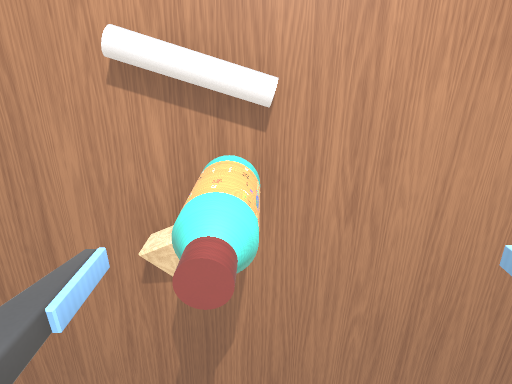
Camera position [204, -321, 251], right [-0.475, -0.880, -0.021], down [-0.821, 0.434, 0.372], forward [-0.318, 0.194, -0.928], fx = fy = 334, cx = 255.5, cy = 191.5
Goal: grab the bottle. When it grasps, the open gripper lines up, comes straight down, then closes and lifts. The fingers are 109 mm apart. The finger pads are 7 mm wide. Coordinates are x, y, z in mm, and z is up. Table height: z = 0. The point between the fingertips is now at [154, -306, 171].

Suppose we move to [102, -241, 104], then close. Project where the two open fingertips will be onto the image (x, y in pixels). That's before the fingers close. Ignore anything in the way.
[123, 307] and [320, 307]

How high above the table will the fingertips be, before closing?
104 mm

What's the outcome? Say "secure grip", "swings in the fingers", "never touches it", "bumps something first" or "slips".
never touches it

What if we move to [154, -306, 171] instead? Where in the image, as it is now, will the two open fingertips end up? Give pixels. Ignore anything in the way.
[108, 256] and [500, 254]
